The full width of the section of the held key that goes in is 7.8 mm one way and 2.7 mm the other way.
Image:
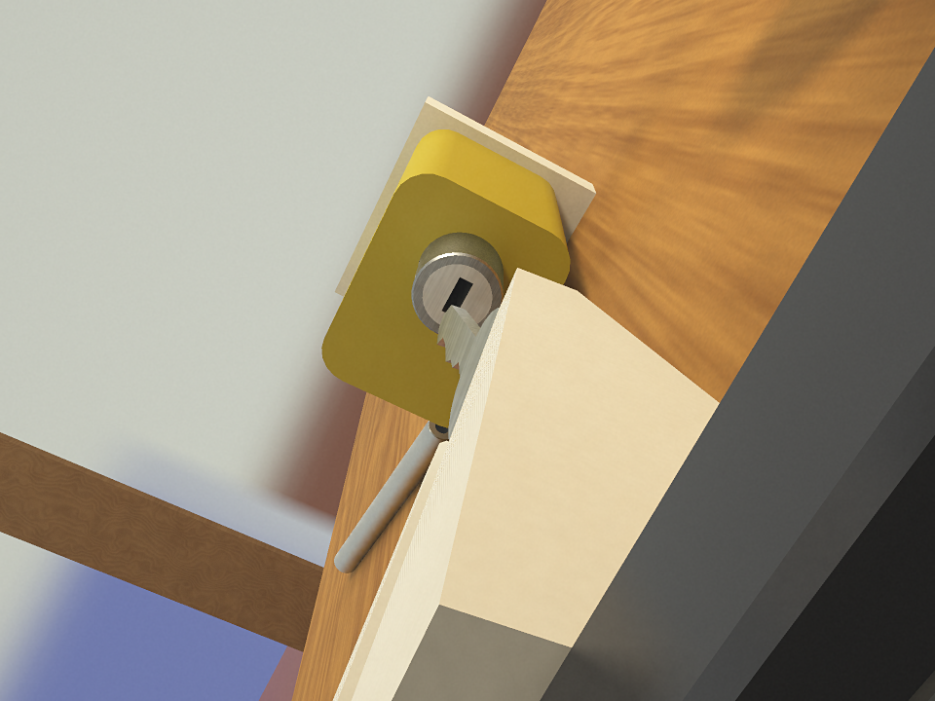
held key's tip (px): (448, 323)
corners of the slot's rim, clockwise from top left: (459, 276), (473, 283), (454, 317), (441, 310)
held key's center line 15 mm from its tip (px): (462, 344)
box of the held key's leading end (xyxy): [439, 315, 457, 331]
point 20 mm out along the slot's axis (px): (451, 339)
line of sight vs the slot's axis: 22 deg
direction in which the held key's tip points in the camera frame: [-0.18, -0.26, 0.95]
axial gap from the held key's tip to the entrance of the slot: 13.2 mm
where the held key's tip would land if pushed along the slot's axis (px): (452, 296)
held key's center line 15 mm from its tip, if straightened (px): (442, 359)

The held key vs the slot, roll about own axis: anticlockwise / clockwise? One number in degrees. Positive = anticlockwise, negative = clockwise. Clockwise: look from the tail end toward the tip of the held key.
+6

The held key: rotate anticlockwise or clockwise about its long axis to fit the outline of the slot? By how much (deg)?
6 deg clockwise

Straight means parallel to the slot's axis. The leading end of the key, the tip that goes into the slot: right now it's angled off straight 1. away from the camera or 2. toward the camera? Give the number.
1

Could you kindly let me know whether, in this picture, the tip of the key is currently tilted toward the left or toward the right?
The tip is tilted toward the left.

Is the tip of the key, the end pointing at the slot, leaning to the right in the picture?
No
